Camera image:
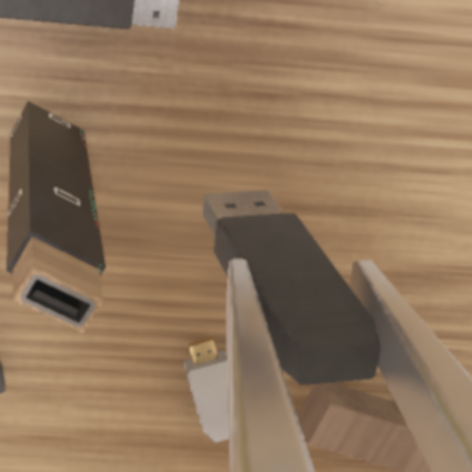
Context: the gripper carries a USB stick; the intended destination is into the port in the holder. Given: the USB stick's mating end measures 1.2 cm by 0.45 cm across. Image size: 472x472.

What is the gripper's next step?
Swing the USB stick's tail end 5° to the left and 6° toward the viewer, pivoting on its tip. Twist it 29° clockwise, as seen from its tail end. Move the USB stick 3.7 cm to the left and 1.6 cm away from the viewer. Then slide it straight in.
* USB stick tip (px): [234, 202]
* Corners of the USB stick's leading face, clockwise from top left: [203, 193], [268, 189], [265, 211], [201, 215]
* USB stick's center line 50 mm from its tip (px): [332, 354]
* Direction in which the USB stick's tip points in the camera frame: [-0.16, -0.53, 0.83]
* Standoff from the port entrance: 0.9 cm
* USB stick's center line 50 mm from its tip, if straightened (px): [296, 334]
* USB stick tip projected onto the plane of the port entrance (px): [227, 185]
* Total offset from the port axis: 4.0 cm
